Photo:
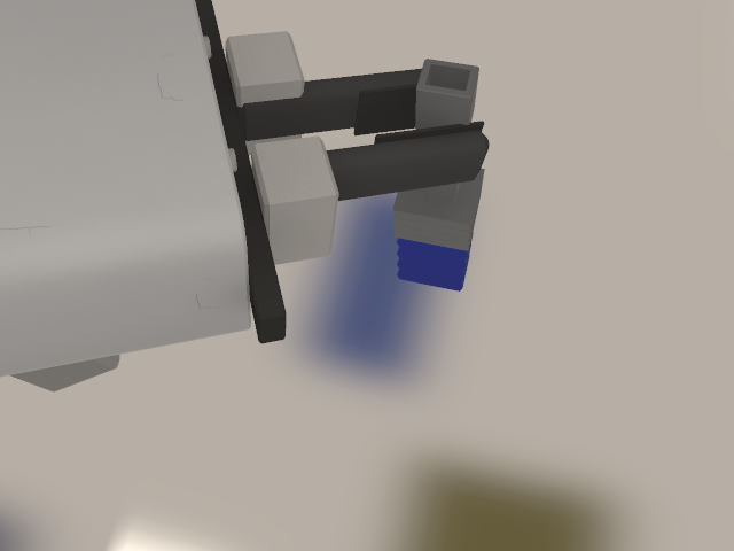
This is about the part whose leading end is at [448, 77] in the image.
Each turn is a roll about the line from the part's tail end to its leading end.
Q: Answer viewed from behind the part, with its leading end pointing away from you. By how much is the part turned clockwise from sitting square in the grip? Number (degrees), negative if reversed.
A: -29

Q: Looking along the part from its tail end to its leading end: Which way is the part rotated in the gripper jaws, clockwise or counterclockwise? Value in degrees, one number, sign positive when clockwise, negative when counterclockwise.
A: -29

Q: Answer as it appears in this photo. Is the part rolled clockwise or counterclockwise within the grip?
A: Clockwise
